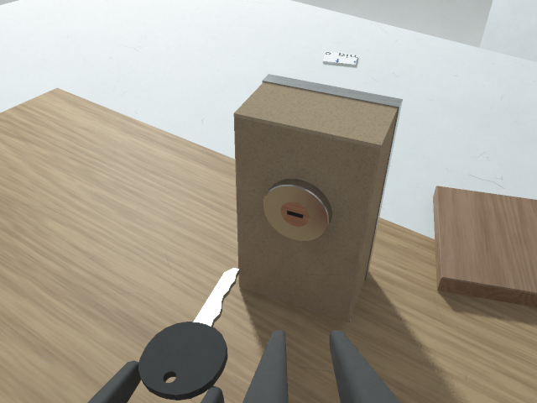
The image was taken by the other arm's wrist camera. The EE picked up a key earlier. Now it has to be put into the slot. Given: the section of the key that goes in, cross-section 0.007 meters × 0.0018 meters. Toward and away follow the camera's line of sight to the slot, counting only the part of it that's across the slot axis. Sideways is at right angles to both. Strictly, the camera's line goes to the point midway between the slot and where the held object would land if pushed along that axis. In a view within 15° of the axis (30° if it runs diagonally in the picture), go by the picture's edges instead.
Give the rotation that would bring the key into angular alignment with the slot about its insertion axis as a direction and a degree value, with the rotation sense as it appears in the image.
clockwise 8 deg

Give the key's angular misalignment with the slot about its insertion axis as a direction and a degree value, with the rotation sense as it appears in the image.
anticlockwise 8 deg

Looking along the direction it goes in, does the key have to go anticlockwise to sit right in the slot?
No

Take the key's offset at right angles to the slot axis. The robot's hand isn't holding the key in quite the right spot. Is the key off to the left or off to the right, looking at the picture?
It's off to the left.
